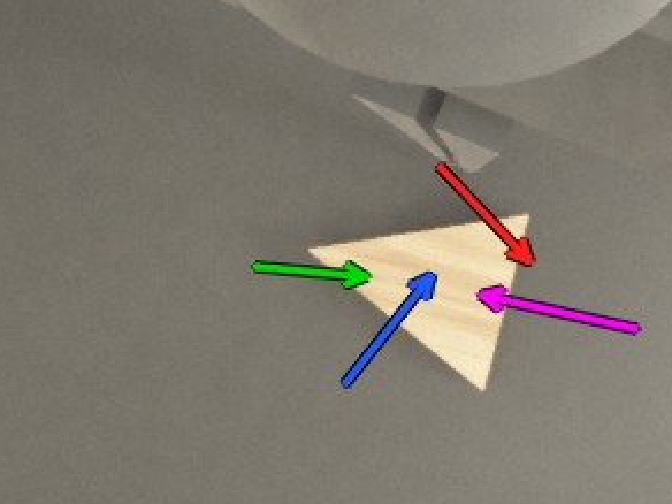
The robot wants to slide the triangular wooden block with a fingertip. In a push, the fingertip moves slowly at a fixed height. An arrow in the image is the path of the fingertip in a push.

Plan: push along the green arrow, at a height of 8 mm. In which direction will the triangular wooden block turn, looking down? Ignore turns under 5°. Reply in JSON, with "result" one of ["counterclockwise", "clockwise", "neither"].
{"result": "clockwise"}
